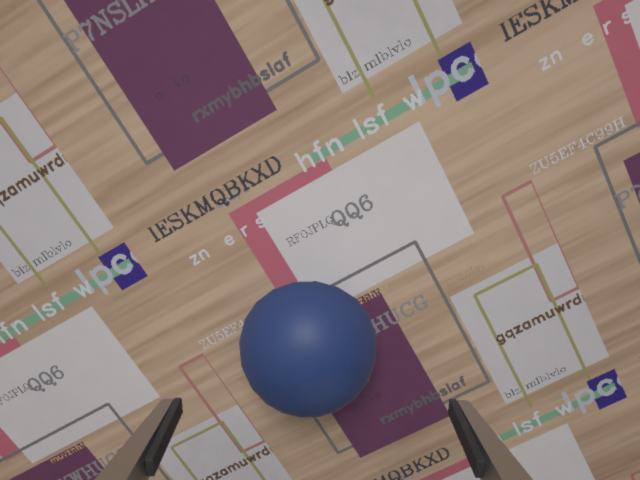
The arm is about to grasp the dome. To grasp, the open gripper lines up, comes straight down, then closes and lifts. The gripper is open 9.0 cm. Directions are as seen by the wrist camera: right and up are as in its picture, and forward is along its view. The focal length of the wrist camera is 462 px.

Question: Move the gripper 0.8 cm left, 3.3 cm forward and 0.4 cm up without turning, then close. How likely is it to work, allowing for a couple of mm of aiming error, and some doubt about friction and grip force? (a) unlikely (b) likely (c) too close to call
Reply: c

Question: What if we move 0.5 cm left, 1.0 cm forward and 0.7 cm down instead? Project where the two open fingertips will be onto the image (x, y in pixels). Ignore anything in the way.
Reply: [176, 414] and [426, 415]

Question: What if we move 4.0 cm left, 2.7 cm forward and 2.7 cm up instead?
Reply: [102, 311] and [328, 313]
